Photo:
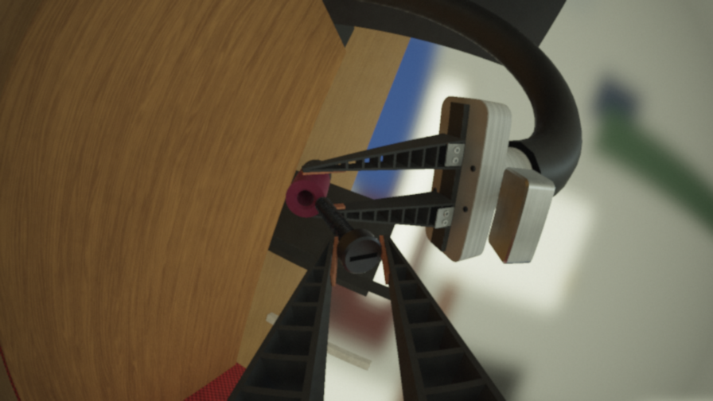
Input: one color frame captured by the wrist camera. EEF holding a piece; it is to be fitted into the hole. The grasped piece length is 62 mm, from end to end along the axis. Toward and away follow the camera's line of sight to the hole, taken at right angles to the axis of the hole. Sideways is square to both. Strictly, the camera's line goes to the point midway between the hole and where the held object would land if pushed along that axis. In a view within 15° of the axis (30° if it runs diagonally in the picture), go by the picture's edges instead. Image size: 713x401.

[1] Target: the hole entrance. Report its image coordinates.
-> [304, 199]
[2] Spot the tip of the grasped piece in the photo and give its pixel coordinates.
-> [322, 203]
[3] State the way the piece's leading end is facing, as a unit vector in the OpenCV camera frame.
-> [-0.41, -0.34, 0.85]
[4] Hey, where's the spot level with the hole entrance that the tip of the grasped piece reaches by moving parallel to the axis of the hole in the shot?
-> [322, 202]
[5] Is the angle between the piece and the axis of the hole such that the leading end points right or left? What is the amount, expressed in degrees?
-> 21° left
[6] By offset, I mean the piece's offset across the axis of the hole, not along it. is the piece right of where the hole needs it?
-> yes
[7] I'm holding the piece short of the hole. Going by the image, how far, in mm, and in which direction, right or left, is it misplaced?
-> 11.1 mm, right
